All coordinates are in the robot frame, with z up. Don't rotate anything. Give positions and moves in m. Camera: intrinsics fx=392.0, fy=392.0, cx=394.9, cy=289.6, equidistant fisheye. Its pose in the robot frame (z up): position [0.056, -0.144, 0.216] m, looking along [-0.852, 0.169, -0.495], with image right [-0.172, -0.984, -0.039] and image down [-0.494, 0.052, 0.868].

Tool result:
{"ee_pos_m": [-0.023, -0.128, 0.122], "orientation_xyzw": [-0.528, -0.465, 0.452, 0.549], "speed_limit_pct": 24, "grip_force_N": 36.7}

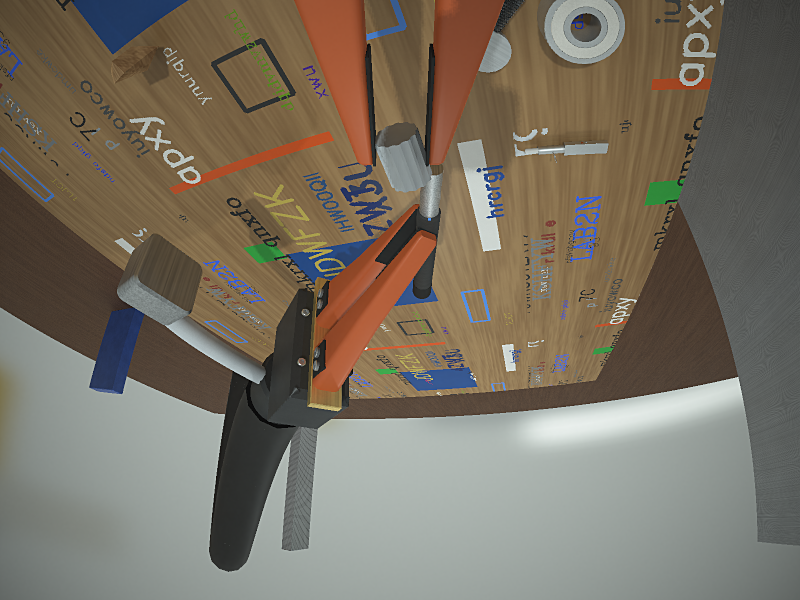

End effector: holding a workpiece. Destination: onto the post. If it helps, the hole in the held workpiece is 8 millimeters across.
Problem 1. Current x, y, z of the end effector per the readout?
[-0.023, -0.128, 0.122]
